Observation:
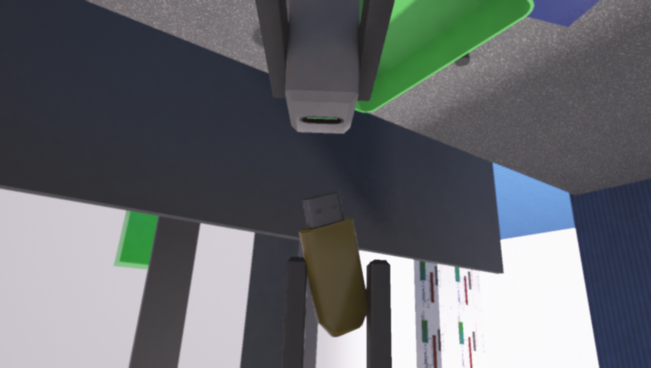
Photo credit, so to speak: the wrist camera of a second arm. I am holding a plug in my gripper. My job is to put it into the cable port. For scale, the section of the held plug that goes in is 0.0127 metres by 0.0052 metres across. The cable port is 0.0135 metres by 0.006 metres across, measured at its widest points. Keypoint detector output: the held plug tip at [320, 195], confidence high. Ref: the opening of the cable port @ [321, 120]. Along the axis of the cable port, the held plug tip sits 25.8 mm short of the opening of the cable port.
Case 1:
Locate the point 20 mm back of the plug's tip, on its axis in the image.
[332, 254]
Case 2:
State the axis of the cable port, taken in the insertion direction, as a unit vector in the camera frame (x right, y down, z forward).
[0.03, -0.98, 0.18]
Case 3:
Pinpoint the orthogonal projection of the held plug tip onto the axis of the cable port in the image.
[319, 195]
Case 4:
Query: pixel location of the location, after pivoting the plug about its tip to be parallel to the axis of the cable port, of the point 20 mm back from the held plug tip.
[318, 257]
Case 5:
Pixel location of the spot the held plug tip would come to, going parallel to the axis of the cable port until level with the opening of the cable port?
[323, 118]
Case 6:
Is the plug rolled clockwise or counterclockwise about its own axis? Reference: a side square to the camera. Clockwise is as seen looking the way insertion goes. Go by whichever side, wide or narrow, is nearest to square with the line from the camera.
Clockwise
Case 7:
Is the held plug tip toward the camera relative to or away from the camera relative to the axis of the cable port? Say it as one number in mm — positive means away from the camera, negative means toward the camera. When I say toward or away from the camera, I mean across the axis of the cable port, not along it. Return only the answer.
-2
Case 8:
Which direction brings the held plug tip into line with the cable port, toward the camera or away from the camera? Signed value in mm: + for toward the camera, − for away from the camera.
-2
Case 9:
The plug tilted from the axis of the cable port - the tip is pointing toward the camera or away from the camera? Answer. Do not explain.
Toward
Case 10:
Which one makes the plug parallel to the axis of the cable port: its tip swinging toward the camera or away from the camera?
Away
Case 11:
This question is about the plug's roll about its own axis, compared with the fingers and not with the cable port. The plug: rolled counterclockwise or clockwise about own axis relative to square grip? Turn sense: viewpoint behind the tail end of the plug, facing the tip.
Clockwise
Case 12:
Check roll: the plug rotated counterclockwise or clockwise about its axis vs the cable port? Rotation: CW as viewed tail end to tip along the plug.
Clockwise
